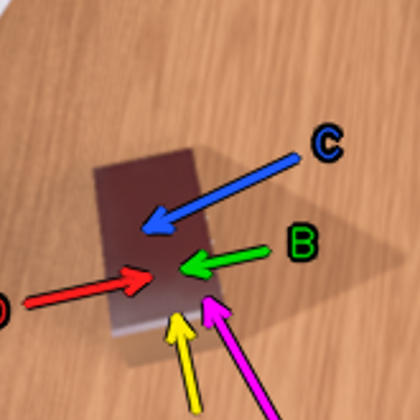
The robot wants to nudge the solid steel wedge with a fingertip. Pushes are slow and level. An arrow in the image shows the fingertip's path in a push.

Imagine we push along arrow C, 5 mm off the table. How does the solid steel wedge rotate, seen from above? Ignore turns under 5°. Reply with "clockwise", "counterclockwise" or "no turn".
counterclockwise
